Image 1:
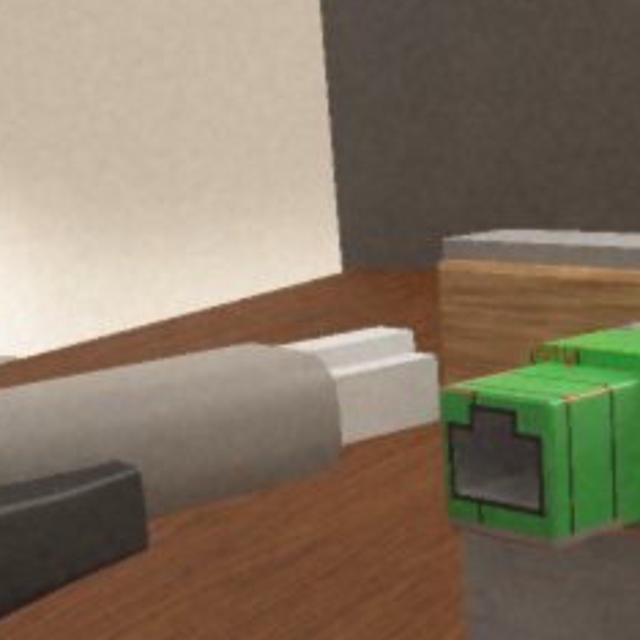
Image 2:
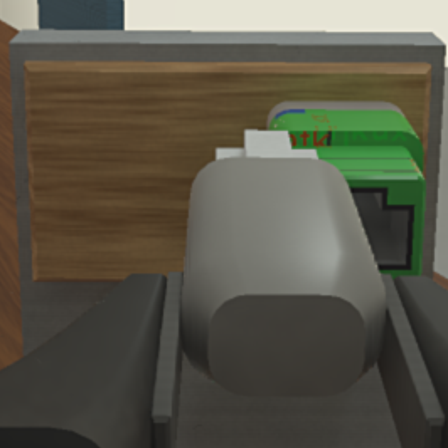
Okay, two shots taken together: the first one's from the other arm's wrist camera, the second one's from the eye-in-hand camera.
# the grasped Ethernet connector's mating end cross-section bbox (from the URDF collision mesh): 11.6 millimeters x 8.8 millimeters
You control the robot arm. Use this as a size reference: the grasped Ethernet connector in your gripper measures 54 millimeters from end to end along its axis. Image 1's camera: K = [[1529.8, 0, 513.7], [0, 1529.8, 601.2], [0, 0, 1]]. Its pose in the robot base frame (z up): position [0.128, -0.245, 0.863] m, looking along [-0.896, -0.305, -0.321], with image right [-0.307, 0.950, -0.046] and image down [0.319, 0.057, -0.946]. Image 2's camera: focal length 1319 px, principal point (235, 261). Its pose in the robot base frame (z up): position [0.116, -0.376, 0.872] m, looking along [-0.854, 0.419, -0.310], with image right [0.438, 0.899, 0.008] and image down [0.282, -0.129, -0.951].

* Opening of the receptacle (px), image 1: (495, 468)
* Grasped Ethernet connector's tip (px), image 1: (401, 381)
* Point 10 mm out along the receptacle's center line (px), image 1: (423, 489)
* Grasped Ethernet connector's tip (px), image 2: (265, 175)
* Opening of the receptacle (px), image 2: (358, 237)
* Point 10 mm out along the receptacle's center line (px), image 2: (366, 262)
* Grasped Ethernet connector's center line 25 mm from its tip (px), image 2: (272, 237)
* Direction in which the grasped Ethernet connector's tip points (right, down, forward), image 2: [-0.01, -0.31, 0.95]
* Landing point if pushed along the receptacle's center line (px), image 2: (264, 172)
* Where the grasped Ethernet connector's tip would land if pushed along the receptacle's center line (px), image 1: (412, 378)
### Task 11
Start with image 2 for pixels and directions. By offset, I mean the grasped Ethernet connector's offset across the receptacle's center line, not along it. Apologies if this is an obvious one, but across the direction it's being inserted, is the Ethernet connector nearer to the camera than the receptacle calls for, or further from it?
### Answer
nearer
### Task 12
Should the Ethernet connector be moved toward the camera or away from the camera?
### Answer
away from the camera
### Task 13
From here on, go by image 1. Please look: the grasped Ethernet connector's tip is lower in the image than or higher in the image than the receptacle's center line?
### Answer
Higher
